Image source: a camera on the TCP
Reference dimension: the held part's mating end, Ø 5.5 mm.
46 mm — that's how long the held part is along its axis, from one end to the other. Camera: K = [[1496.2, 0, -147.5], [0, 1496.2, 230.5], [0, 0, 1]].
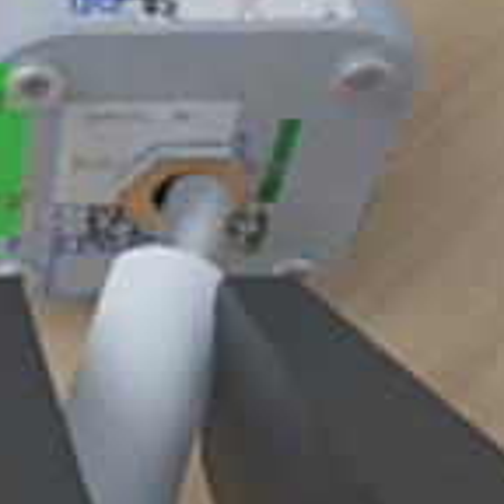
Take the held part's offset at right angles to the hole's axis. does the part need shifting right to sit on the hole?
no
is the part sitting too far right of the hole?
yes
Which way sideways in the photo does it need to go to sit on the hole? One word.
left
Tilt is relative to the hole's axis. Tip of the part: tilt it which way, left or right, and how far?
21° to the left
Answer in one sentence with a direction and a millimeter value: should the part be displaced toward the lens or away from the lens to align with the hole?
It should be displaced 3.3 mm away from the lens.
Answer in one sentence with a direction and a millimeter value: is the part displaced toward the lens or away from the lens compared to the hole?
It is displaced 3.3 mm toward the lens.
